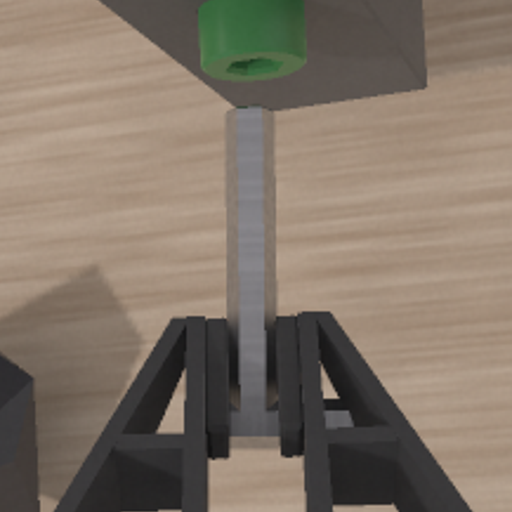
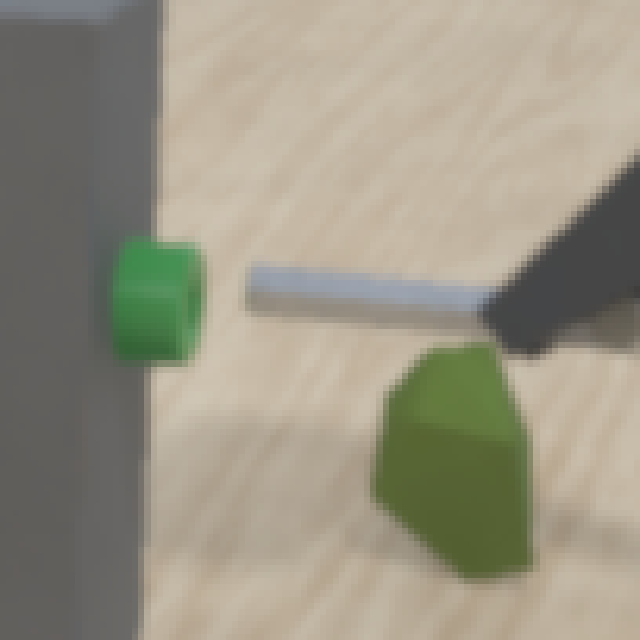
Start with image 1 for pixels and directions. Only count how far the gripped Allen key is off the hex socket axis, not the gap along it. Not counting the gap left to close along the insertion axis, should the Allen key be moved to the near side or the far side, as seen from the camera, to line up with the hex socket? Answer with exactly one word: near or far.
far
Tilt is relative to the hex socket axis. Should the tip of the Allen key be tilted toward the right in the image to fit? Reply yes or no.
no
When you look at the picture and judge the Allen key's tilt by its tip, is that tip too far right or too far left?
The tip is too far right.
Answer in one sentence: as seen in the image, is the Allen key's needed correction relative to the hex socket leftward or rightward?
Its needed correction is rightward.
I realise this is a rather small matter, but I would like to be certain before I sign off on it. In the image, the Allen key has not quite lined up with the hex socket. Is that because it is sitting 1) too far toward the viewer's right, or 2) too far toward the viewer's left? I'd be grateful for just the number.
2
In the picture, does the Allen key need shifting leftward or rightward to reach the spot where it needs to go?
It needs shifting rightward.
